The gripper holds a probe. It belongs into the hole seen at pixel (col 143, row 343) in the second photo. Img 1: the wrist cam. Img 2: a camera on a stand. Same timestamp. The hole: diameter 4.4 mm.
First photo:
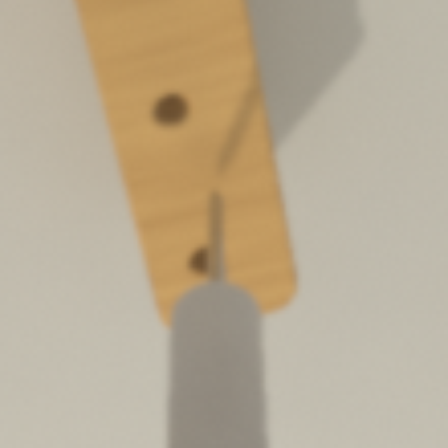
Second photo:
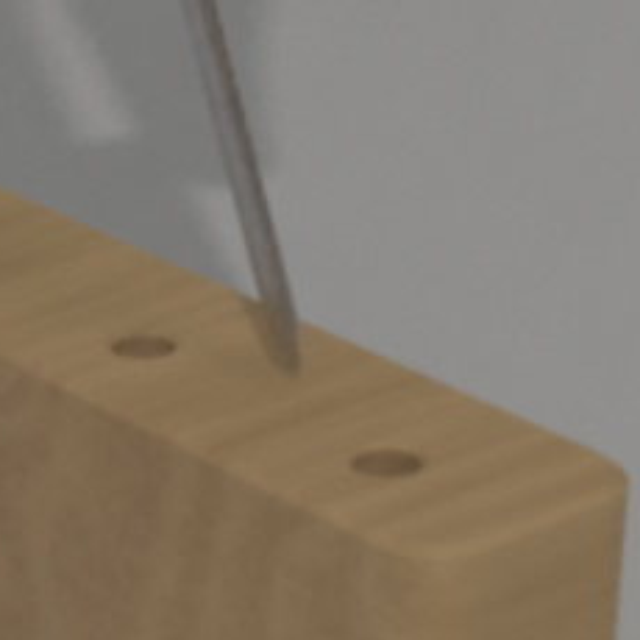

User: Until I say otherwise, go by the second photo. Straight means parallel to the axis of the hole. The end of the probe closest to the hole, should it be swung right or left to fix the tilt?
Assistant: It should be swung left.

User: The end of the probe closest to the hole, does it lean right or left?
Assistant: It leans right.

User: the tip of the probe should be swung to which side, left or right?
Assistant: left

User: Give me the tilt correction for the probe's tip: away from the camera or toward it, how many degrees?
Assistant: Away from the camera, 5.6°

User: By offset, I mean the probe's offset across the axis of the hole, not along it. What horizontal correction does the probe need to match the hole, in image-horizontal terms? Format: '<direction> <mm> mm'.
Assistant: left 10 mm

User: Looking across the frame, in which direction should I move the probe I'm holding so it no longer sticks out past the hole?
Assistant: To the left.

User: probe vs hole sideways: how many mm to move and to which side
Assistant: 10 mm, left

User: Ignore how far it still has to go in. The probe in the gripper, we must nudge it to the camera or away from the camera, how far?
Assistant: Away from the camera, 7 mm.

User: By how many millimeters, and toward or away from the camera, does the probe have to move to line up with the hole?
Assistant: 7 mm away from the camera.

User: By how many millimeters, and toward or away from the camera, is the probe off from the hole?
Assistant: 7 mm toward the camera.
